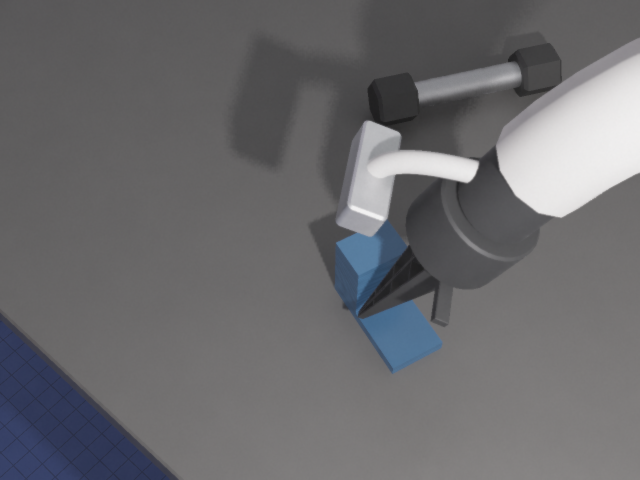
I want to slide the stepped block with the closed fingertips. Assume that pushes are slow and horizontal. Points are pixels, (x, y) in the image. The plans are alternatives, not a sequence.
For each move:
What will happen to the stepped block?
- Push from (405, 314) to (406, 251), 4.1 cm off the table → It slides, and turns counterclockwise by about 20° (seen from above).
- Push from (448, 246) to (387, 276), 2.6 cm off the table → It slides along with almost no turn.
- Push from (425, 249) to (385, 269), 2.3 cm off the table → It slides, and turns counterclockwise by about 5° (seen from above).
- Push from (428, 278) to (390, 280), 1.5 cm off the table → It slides, and turns counterclockwise by about 5° (seen from above).
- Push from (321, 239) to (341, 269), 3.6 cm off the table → It slides, and turns counterclockwise by about 20° (seen from above).
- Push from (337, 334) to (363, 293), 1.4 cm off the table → It slides, and turns clockwise by about 15° (seen from above).
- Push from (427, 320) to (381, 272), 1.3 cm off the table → It slides, and turns counterclockwise by about 30° (seen from above).
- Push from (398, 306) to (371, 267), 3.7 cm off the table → It slides along with almost no turn.
